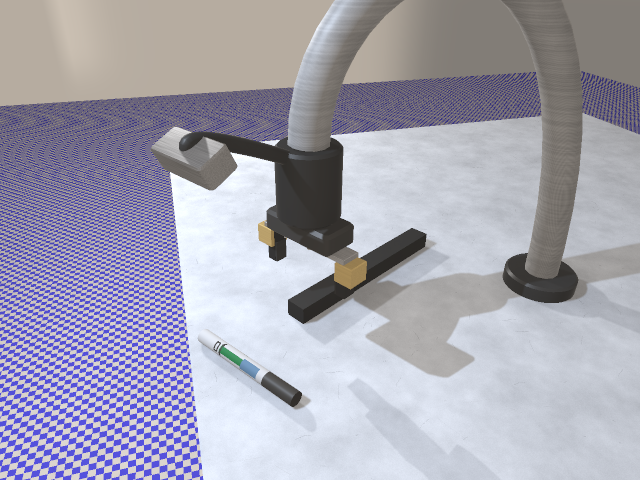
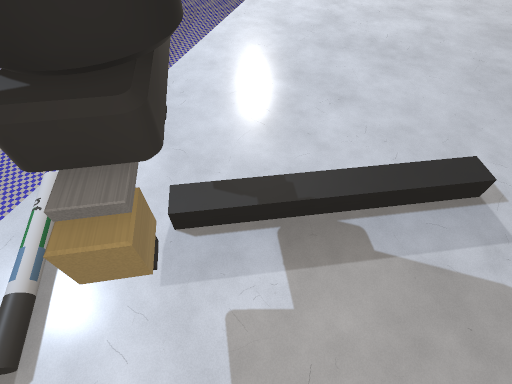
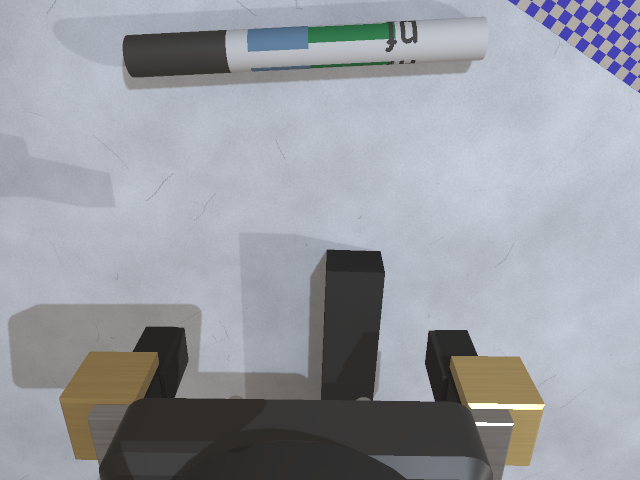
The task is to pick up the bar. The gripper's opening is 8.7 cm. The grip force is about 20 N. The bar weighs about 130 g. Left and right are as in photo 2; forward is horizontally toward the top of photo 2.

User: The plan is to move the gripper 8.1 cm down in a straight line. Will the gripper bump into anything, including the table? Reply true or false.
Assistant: true
